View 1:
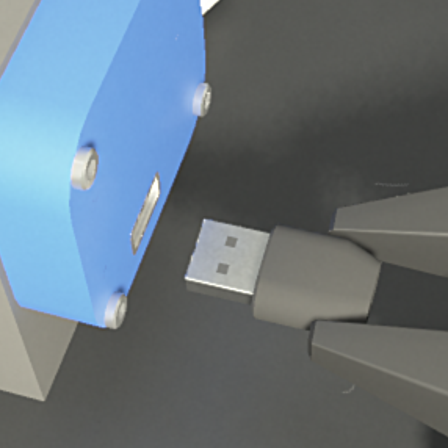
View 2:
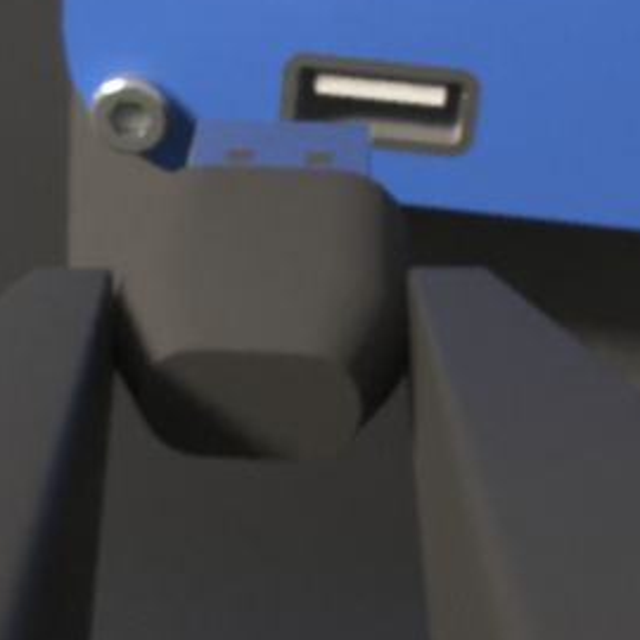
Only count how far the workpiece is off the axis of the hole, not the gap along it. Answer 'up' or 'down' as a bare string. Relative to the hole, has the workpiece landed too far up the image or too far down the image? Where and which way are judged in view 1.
down
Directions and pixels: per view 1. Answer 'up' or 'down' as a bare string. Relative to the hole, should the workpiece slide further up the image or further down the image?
up
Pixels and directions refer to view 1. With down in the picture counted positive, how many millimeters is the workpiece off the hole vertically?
4.8 mm
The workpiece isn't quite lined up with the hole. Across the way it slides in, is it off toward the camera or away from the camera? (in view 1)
toward
